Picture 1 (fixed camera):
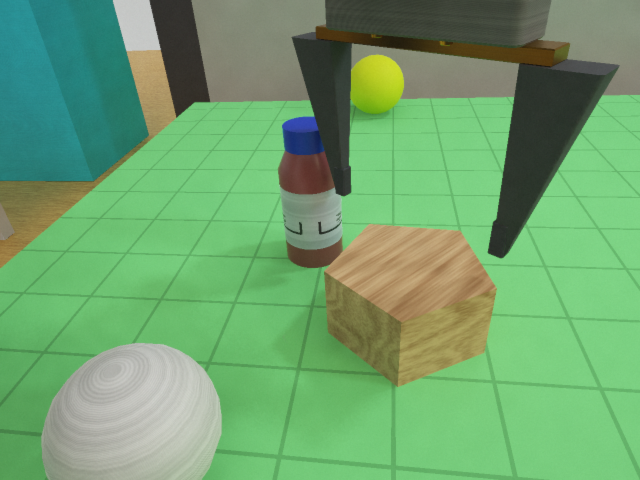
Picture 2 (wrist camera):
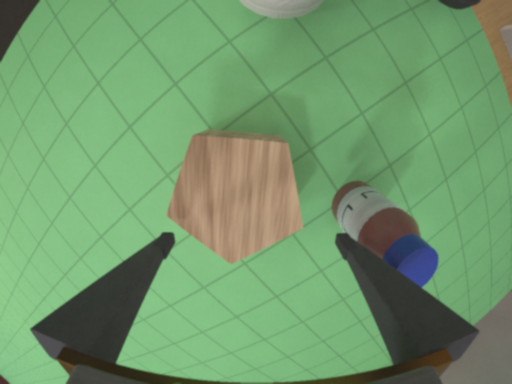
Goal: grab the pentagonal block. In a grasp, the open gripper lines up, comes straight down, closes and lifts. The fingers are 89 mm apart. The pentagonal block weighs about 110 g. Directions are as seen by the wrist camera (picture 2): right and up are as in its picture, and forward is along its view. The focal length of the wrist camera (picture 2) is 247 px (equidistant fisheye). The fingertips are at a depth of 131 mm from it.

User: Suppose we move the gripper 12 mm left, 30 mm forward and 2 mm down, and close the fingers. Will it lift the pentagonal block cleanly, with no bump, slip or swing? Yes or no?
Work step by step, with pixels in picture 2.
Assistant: Open fingertips: (172, 231) and (303, 233)
Their height above the table: 29 mm
Way in: clear.
The fingers overlap it by 14 mm from their tips.
They meet a corner or a slope.
That's too steep for friction to hold.
Answer: No
